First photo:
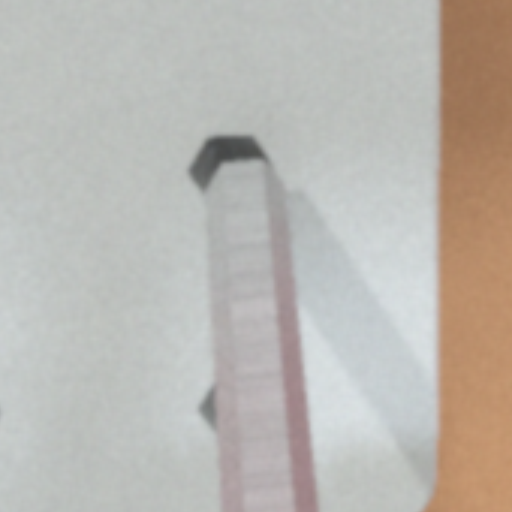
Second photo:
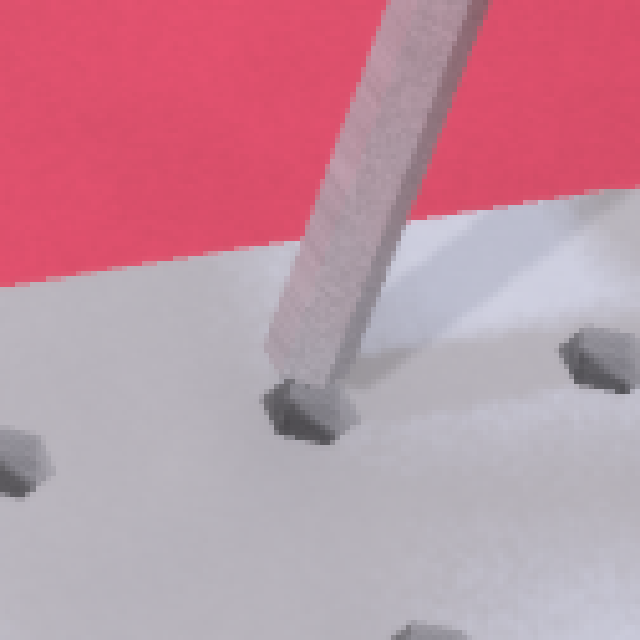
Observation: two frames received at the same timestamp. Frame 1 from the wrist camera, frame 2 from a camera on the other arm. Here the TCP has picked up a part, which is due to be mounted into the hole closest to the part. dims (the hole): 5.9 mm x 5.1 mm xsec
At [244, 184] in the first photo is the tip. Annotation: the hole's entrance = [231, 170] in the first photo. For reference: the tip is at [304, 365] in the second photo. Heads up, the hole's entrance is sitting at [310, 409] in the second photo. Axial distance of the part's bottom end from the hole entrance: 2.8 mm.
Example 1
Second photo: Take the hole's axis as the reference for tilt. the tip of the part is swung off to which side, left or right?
left

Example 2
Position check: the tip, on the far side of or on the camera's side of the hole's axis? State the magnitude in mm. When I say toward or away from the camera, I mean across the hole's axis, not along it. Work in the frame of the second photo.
0.7 mm to the far side

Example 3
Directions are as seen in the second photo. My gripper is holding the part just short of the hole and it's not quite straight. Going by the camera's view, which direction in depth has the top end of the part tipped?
Away from the camera
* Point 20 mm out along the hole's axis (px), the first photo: [211, 333]
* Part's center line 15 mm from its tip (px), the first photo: [257, 348]
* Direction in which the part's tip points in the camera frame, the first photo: [-0.15, -0.52, 0.84]
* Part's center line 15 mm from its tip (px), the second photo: [382, 154]
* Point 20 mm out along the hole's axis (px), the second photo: [358, 156]
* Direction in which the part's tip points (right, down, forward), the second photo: [-0.19, 0.79, 0.58]
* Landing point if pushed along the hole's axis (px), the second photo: [297, 398]
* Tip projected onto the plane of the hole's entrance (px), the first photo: [246, 165]
